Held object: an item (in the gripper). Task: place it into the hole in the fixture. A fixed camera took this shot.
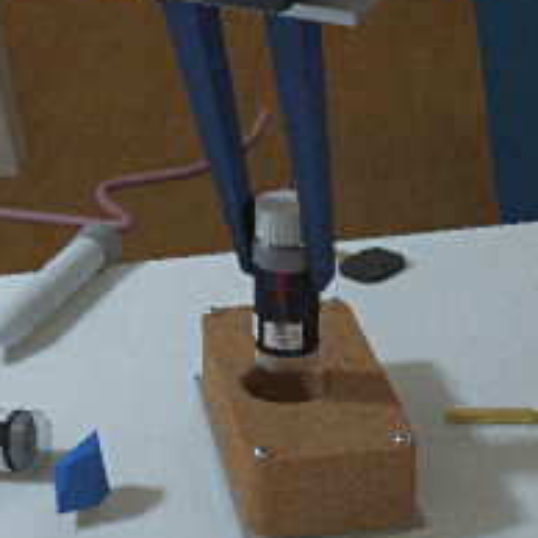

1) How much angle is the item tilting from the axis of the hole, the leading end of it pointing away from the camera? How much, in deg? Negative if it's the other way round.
0

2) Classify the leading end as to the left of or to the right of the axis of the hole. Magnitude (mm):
0 mm

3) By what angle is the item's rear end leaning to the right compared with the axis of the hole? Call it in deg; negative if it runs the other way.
0

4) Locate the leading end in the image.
x=287, y=362

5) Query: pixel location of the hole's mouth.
x=287, y=381

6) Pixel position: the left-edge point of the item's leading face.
x=260, y=362

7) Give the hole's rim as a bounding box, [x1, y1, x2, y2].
[245, 362, 328, 401]

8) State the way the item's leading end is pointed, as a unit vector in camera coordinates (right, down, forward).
[0.02, 0.94, 0.33]

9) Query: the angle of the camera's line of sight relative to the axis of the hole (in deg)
63°

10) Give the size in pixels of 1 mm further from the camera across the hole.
1.2

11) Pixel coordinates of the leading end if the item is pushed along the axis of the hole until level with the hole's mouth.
x=287, y=381
